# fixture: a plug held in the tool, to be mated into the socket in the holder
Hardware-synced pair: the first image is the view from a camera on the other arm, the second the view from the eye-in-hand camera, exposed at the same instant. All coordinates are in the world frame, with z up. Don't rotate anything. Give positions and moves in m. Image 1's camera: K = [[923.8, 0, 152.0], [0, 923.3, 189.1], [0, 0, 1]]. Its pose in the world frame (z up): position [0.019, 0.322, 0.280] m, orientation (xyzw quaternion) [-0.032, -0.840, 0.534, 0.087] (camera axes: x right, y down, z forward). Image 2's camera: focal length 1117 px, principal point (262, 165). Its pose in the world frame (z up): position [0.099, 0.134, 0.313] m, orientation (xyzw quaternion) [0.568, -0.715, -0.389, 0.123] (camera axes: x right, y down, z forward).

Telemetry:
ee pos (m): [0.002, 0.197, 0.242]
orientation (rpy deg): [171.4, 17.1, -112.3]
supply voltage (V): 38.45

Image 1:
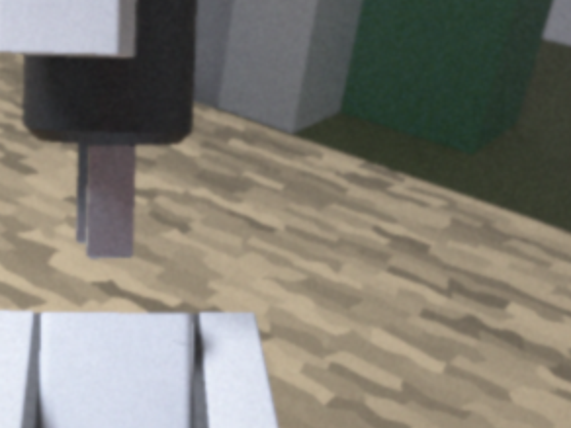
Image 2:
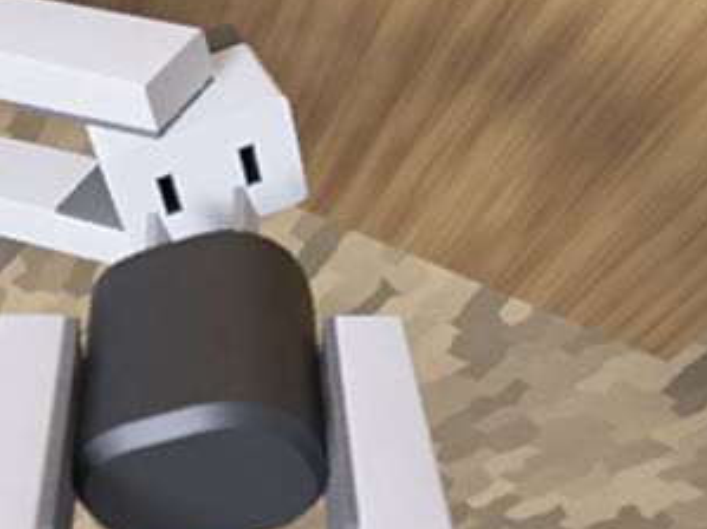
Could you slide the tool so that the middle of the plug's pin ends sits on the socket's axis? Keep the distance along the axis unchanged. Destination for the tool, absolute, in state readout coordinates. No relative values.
[-0.001, 0.195, 0.240]

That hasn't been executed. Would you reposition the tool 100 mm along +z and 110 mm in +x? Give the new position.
[0.112, 0.197, 0.342]
